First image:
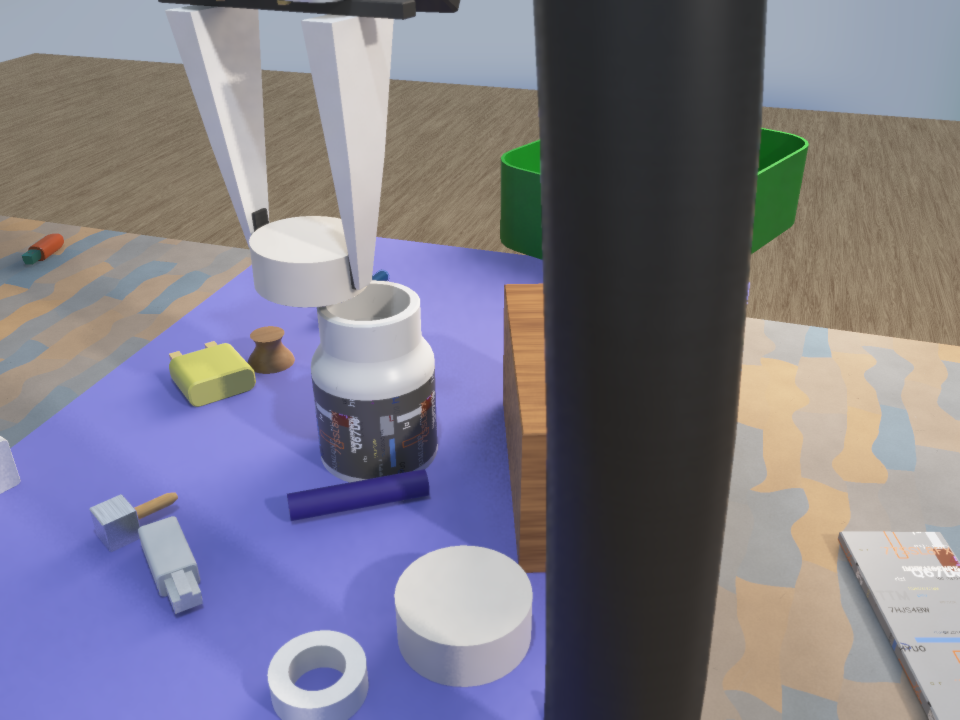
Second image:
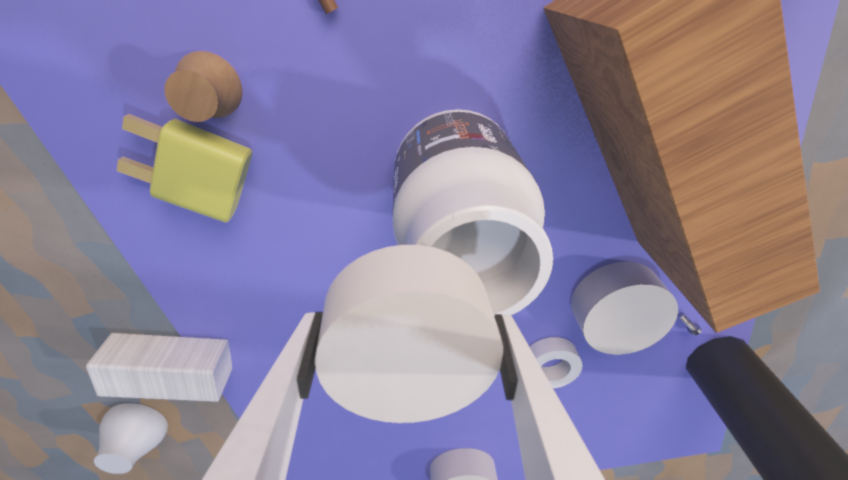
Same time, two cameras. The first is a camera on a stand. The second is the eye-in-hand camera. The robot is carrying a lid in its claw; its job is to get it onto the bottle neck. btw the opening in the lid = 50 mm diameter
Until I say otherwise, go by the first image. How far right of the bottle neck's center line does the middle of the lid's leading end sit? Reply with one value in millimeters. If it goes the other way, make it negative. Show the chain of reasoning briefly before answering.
Leading end at [312, 281], bottle neck at [368, 301]
Gap along the axis ≈ 8.8 mm
Pushed straight on, it lands at [313, 297]
Its miss has a component of 54.1 px left
Scale that way ≈ 2.11 px/mm
Offset = 54.1 / 2.11 = 25.6 mm
Answer: -25.6
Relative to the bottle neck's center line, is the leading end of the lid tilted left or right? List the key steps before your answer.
Leading end at [312, 281]
20 mm back along its center line: [309, 242]
If it were straight, that would be at [307, 242]
The difference has a component of 1.3 px right
At about 2.18 px/mm, that's 1.3 / 2.18 = 0.6 mm
Its back end leans asin(0.6 / 20) = 2° that way, so its leading end points left
Answer: Left
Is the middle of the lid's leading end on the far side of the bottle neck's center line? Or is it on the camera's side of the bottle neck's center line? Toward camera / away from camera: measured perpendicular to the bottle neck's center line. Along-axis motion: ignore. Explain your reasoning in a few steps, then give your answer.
The first image: leading end at [312, 281], bottle neck at [368, 301]
The second image: leading end at [406, 312], bottle neck at [481, 271]
Let g be the gap along the axis, d the offset away from the first image's camera, and s the offset to the right in the first image
s ≈ -25.7 mm
In the first image it looks 11.4 mm out along the axis: 0.9 g + 0.44 d + 0.01 s = 11.4
In the second image it looks 7.2 mm out along the axis: 0.61 g - 0.72 d - 0.32 s = 7.2
Solving: g = 8.7 mm, d = 8.8 mm
Answer: Far side
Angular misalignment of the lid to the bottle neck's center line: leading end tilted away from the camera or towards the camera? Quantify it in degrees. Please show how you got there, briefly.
If it were straight, the lid would be seen about 65° from end-on
It's seen about 64° from end-on
Its back end leans 65 - 64 = 1° towards the camera, so its leading end points away from the camera
Answer: Away, 1°
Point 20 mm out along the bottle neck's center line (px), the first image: [365, 263]
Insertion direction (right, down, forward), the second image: [-0.04, -0.53, 0.85]
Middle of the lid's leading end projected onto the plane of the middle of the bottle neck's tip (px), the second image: [406, 295]
